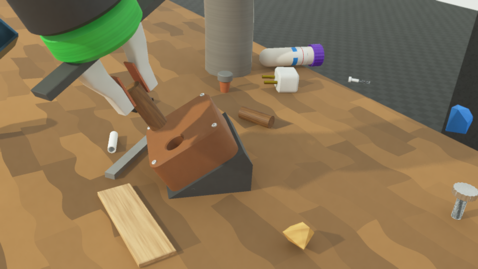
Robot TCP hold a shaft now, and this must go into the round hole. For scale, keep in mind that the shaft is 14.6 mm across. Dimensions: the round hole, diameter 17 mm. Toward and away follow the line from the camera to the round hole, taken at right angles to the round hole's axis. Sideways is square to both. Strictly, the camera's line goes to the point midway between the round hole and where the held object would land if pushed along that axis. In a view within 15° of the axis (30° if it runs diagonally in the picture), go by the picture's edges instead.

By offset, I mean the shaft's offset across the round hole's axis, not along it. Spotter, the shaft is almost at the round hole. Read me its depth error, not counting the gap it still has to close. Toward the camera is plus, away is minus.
+3.2 mm

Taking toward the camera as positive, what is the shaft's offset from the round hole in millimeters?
3.2 mm

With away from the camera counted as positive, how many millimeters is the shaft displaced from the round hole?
-3.2 mm
